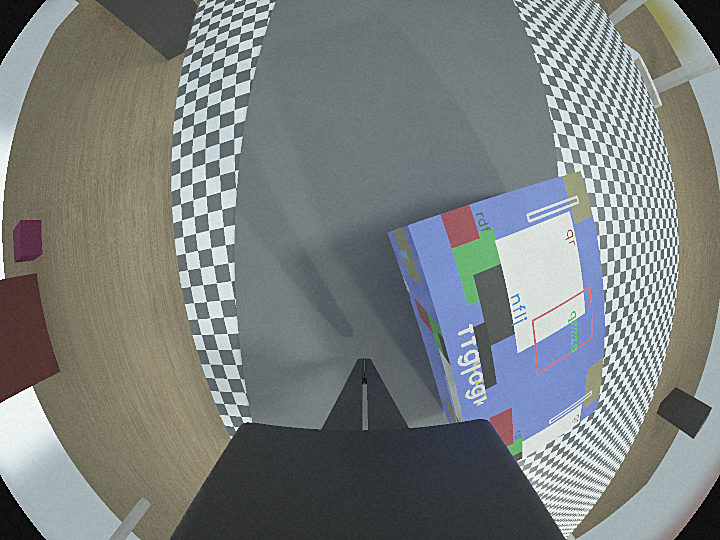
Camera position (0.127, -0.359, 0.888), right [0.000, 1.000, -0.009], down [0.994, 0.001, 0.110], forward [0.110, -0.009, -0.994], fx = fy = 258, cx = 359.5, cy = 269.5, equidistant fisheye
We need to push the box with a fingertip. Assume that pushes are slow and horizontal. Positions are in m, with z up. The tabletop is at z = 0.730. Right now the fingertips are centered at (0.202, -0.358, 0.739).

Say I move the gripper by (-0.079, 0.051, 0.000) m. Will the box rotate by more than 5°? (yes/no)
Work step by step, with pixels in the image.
The push goes from (364, 361) to (449, 236).
In the image, it goes mostly up.
The center of mass is at (507, 327). Projected to the push's height, it's at (487, 314).
The push's line passes left of the center of mass.
Pushing up, left of the center of mass, turns it clockwise.
Answer: yes

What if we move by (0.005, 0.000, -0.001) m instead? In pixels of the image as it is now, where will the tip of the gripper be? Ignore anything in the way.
(364, 366)

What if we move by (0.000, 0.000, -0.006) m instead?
(364, 356)

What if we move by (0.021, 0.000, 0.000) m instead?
(364, 388)

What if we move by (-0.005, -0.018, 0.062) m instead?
(322, 413)
